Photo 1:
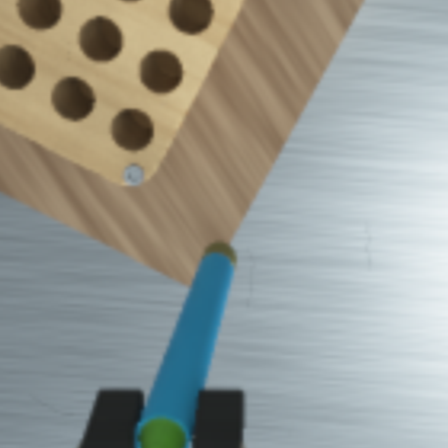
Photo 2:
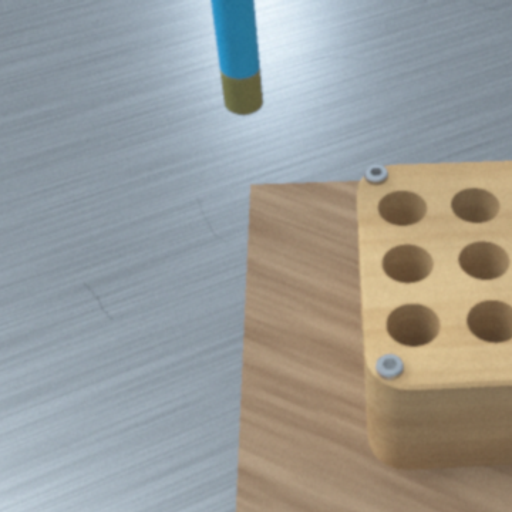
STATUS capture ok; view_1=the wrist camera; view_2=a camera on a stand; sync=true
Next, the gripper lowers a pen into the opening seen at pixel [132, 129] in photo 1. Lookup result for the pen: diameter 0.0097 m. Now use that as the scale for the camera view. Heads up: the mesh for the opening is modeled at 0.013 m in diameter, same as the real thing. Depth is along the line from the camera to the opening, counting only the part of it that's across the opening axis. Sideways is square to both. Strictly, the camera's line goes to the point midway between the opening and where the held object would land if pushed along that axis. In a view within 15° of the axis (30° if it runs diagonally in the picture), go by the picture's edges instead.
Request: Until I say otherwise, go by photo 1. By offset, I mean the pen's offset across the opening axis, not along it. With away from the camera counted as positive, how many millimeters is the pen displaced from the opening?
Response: 18.1 mm
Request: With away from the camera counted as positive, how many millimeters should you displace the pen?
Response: -18.1 mm
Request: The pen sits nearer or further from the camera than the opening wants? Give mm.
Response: Further, 18.1 mm.
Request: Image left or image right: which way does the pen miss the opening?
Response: Image right
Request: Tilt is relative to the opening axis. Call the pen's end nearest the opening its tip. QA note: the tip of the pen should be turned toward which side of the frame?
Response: Left
